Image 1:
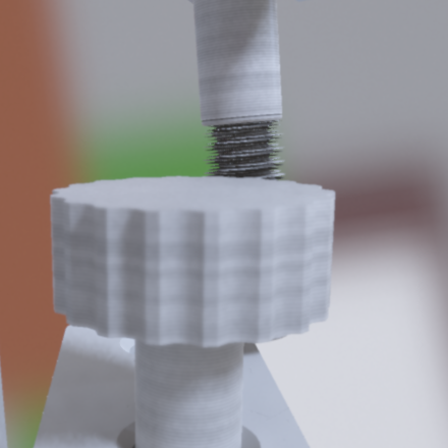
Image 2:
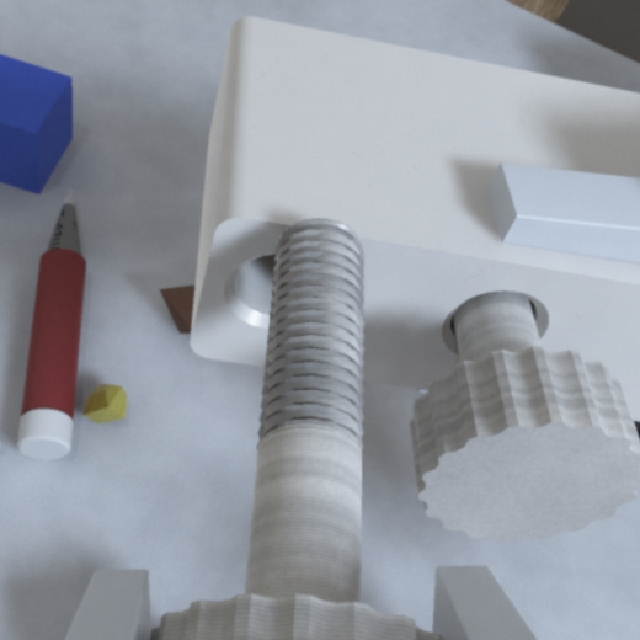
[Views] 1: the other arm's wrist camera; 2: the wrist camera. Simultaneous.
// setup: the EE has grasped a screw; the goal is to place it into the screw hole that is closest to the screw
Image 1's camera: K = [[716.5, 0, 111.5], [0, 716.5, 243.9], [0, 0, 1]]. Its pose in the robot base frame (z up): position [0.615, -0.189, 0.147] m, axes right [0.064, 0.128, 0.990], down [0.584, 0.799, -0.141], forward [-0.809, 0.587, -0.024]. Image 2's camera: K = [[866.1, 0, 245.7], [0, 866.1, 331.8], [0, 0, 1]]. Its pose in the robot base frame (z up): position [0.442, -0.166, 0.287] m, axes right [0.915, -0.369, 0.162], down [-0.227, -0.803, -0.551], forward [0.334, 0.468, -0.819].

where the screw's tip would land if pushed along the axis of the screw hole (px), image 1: [253, 348]

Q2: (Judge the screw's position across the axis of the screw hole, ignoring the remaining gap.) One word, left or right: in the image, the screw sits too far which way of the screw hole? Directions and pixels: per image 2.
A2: right

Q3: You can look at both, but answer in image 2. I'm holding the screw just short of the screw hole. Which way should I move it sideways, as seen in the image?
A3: Left.

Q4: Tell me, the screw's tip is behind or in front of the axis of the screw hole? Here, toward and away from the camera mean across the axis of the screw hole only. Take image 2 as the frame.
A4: in front
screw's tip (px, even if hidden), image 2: [320, 247]

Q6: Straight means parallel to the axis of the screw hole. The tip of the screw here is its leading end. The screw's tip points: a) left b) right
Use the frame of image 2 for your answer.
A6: b

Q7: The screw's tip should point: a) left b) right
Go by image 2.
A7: a
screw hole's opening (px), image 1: [170, 342]
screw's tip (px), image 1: [253, 332]
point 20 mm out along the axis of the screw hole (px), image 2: [277, 372]
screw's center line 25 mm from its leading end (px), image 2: [314, 358]
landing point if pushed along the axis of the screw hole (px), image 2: [319, 234]
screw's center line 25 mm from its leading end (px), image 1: [246, 209]

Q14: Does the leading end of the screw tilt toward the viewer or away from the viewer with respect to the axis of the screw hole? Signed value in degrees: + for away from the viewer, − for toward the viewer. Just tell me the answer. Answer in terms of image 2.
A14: -3.3

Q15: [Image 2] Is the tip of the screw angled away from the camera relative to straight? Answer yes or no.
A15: no
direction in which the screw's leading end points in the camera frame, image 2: [0.09, -0.78, 0.62]
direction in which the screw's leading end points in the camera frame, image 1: [0.08, 0.99, 0.14]
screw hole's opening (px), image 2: [278, 293]

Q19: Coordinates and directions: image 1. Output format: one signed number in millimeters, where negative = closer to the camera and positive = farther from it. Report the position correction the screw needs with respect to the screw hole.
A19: 2

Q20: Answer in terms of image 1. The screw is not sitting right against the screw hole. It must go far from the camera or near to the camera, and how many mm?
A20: Far from the camera, by 2 mm.

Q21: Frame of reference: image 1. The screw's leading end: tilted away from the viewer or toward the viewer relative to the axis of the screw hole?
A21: toward
